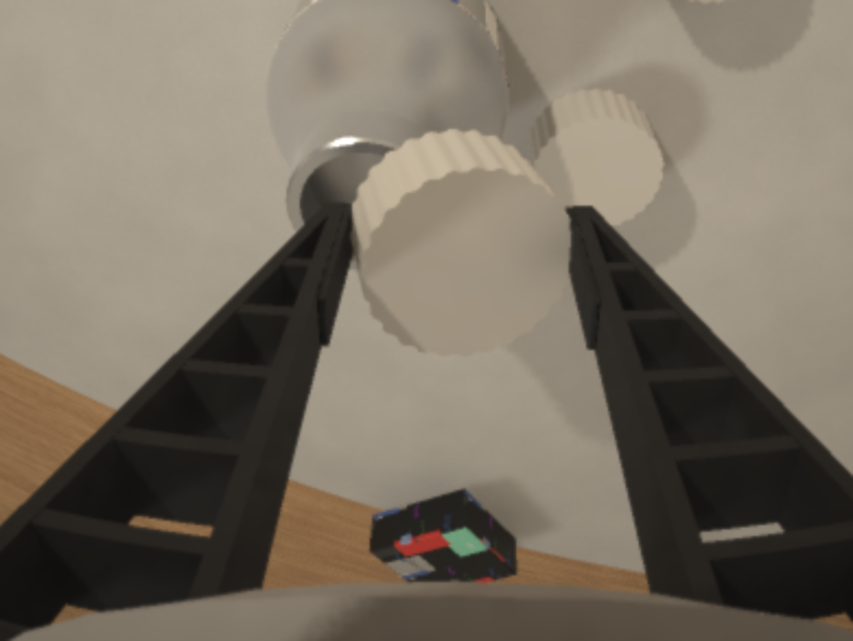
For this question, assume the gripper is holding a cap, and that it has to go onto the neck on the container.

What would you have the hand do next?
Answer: Swing the cap's rear end 13° left and 9° away from the camera, pivoting on its leading end. Move the cap 15 mm left and 5 mm away from the camera. Then slide it straight on.
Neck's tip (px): (366,210)
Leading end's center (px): (448,221)
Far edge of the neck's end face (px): (362,270)
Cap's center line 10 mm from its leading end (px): (461,249)
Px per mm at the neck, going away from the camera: 4.3
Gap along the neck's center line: 7 mm
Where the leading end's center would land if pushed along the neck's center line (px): (449,198)
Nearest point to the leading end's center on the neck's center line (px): (362,233)
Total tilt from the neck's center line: 16°
